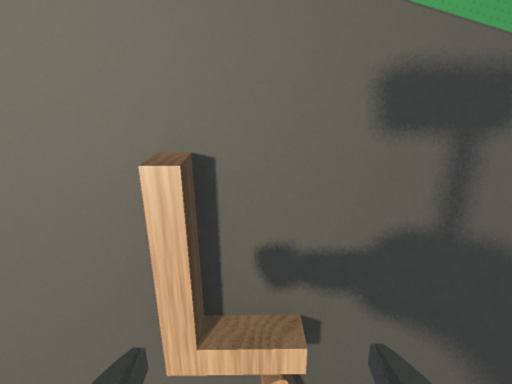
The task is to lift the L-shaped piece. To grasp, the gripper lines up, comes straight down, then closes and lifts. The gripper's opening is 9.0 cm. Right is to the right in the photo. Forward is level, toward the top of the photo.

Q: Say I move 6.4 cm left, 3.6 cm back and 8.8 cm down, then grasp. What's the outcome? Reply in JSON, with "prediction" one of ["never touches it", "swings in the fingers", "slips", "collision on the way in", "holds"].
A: {"prediction": "holds"}
